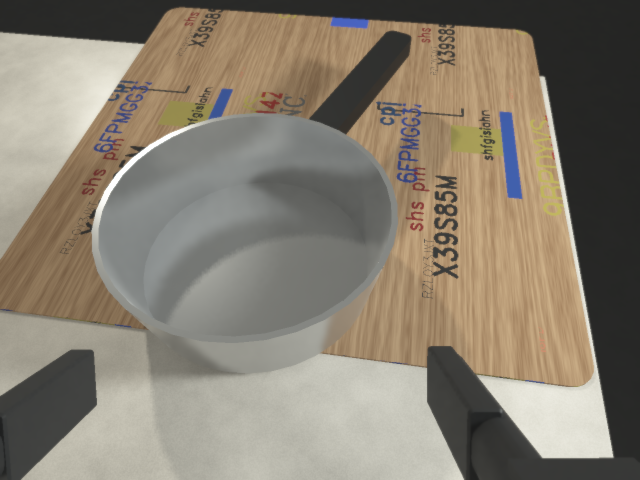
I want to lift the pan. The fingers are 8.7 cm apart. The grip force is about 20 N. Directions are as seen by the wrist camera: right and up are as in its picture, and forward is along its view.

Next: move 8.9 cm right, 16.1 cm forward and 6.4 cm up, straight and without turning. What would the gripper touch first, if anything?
Nothing
